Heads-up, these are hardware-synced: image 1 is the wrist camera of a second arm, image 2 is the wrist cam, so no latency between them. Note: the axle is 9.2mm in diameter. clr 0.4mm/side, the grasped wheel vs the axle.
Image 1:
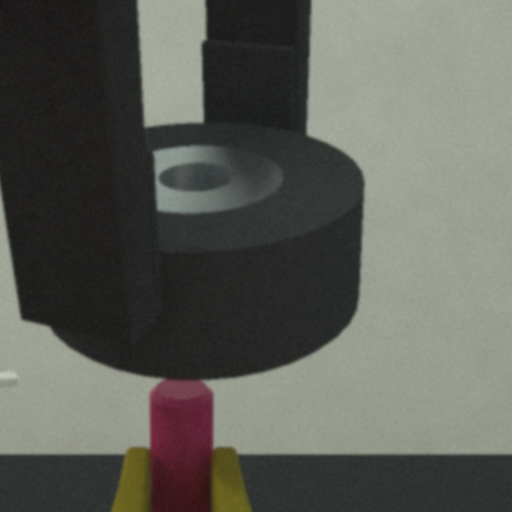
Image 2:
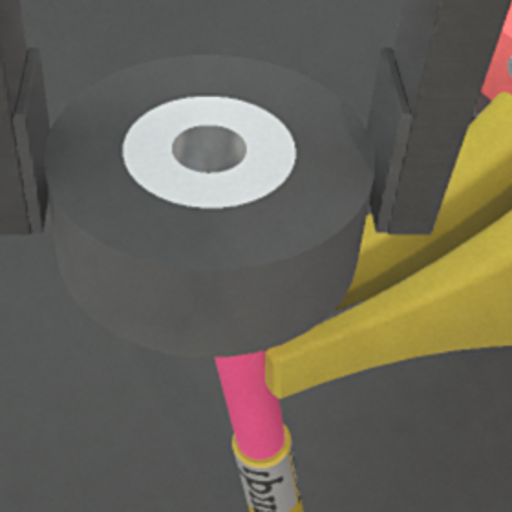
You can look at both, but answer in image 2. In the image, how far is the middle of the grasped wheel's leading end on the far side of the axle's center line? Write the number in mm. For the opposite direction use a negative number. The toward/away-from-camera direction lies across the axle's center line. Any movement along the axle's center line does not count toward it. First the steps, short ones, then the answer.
Image 2: leading end at (206, 240), axle at (232, 307)
Image 1: leading end at (199, 293), axle at (181, 387)
Let g be the gap along the axis, d the offset away from image 2's camera, and s the offset to the right in image 2
s ≈ -1.5 mm
In image 2 it looks 10.2 mm out along the axis: 0.61 g + 0.79 d + 0.01 s = 10.2
In image 1 it looks 12.9 mm out along the axis: 0.9 g - 0.13 d - 0.41 s = 12.9
Solving: g = 14.0 mm, d = 2.2 mm
So: 2.2
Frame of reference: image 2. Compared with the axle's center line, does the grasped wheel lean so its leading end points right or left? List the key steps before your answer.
Leading end at (206, 240)
10 mm back along its center line: (208, 190)
If it were straight, that would be at (195, 192)
The difference has a component of 12.7 px right
At about 7.24 px/mm, that's 12.7 / 7.24 = 1.8 mm
Its tail end leans asin(1.8 / 10) = 10° that way, so its leading end points left
So: Left
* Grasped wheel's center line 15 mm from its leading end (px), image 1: (196, 194)
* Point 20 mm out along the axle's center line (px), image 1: (181, 252)
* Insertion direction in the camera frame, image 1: [0.00, 0.97, 0.24]
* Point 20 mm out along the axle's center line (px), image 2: (213, 220)
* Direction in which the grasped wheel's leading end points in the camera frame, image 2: [0.00, 0.71, 0.70]
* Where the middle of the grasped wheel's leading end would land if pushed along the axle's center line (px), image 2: (220, 298)
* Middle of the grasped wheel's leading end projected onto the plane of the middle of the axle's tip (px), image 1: (199, 385)
